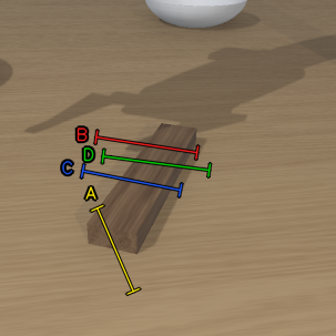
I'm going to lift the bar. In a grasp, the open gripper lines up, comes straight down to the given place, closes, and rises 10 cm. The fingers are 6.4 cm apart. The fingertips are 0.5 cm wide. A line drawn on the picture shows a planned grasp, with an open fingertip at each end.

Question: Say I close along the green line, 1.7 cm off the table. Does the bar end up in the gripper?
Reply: No
